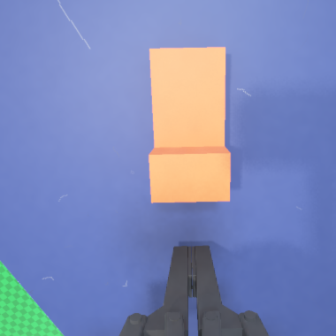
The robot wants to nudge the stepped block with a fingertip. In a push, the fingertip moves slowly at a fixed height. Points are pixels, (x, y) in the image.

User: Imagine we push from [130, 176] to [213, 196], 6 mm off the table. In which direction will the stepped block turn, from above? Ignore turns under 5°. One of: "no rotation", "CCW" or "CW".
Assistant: CCW
